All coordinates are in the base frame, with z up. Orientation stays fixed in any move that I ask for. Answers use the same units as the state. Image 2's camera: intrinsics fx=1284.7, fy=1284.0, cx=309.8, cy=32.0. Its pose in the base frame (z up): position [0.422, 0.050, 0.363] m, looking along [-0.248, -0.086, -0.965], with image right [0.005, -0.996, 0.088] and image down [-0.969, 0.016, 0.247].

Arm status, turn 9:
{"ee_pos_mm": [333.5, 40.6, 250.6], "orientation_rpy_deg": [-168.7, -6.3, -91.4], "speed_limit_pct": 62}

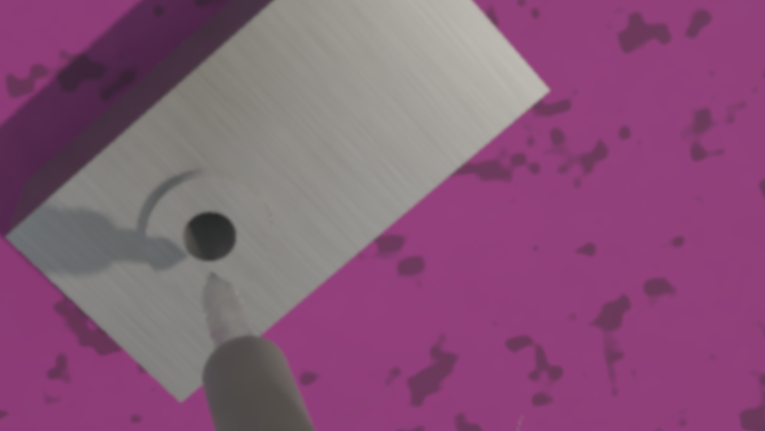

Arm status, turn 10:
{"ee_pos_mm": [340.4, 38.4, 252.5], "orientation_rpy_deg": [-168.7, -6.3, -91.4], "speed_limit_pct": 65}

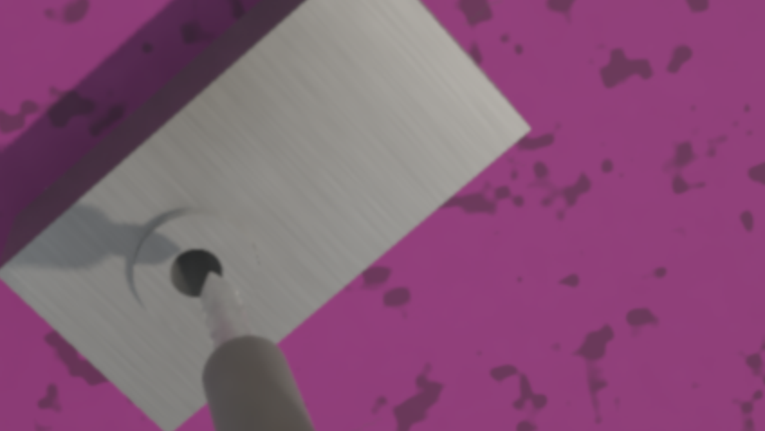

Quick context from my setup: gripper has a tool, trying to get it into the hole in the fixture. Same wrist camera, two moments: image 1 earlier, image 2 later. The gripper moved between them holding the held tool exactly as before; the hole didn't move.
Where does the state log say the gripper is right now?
[340.4, 38.4, 252.5]
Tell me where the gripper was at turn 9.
[333.5, 40.6, 250.6]
